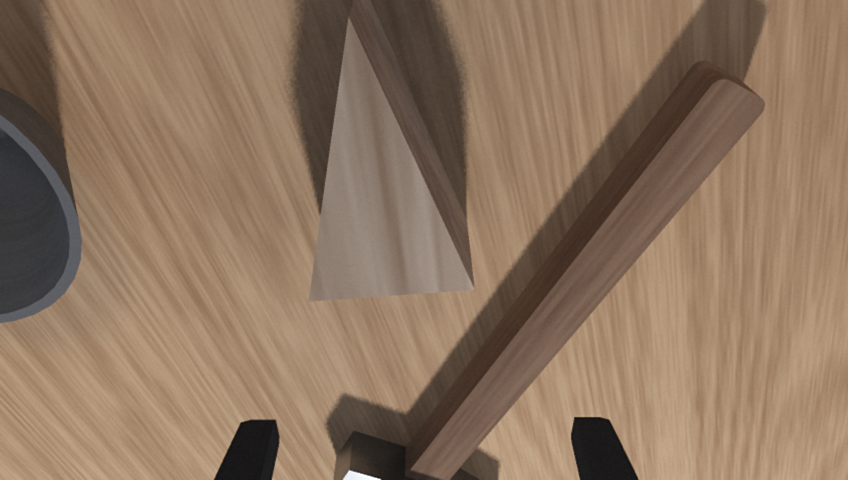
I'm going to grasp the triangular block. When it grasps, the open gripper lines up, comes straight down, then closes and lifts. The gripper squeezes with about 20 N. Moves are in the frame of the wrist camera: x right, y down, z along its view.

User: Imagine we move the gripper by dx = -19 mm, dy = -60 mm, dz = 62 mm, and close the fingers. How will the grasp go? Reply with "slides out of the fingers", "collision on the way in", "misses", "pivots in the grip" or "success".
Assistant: success
